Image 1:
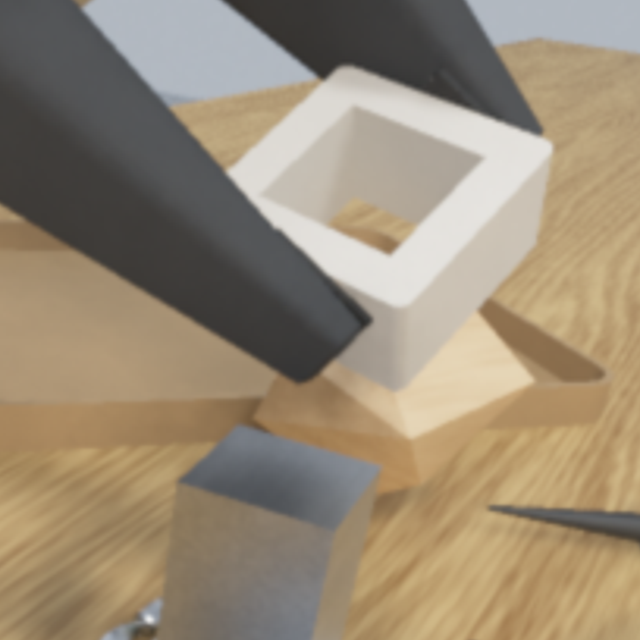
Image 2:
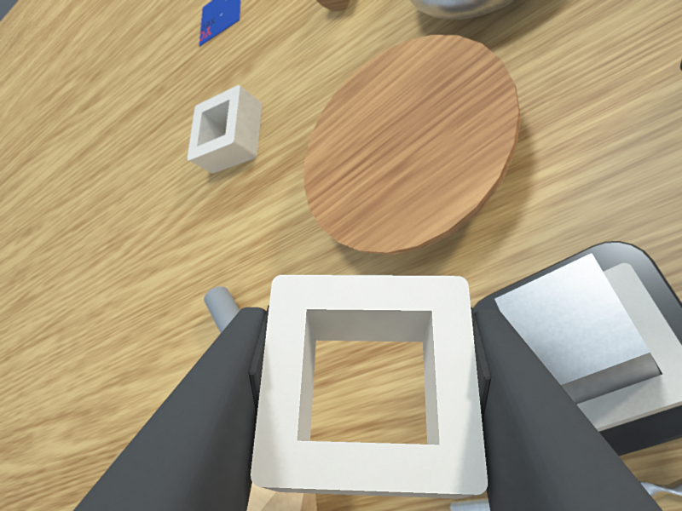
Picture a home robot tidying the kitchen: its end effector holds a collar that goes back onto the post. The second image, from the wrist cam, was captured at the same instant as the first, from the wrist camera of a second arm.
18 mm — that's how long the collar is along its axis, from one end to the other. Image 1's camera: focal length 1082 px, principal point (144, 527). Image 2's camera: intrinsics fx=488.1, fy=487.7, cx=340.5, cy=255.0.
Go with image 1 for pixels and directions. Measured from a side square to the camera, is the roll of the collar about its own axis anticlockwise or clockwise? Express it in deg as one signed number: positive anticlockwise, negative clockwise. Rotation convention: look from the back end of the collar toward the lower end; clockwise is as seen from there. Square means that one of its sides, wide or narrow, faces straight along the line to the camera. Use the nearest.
-35

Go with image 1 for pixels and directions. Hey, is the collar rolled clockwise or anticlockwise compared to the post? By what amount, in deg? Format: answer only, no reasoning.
Clockwise, 17°

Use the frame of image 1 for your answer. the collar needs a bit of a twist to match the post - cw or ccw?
ccw

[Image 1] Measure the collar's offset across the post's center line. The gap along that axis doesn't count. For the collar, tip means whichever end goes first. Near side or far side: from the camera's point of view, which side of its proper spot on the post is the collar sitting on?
Far side

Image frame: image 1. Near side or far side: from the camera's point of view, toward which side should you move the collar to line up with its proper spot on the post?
Near side

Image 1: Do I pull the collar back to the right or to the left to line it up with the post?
left

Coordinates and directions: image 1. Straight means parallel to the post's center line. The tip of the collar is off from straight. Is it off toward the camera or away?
away

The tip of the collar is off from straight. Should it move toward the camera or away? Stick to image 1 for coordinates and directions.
toward

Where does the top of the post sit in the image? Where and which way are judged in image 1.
(282, 473)

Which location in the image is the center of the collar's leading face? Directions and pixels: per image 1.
(369, 267)

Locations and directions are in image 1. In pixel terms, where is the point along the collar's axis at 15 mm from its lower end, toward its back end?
(370, 192)

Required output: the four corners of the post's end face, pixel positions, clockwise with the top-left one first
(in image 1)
(176, 481), (238, 424), (382, 466), (335, 531)

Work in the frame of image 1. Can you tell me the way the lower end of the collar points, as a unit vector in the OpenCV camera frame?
[0.17, 0.52, 0.84]

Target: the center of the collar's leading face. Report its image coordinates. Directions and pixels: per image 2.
(368, 395)

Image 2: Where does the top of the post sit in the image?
(565, 322)

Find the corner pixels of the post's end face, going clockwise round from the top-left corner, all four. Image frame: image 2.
(494, 298), (591, 253), (650, 352), (537, 393)

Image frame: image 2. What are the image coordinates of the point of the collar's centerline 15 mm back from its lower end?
(368, 376)

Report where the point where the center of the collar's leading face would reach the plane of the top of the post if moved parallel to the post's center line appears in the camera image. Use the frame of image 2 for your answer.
(410, 400)

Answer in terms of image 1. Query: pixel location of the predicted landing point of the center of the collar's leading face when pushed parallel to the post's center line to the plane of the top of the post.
(346, 381)
